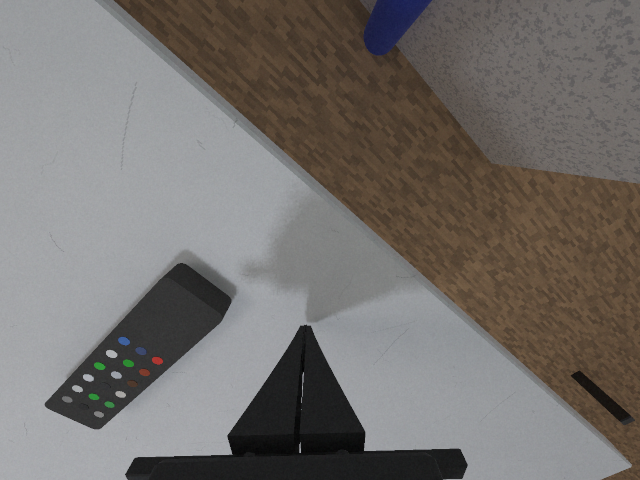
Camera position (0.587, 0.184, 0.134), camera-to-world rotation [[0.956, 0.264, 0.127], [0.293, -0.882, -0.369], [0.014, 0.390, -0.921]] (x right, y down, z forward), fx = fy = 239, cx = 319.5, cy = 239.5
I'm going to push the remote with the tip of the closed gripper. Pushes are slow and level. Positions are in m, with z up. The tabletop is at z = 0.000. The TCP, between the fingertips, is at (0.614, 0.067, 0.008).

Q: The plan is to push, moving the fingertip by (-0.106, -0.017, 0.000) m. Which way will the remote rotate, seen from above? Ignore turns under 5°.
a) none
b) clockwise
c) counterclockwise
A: c

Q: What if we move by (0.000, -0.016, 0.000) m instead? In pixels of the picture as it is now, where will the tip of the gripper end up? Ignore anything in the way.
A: (299, 347)

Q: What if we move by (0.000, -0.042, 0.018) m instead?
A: (288, 395)
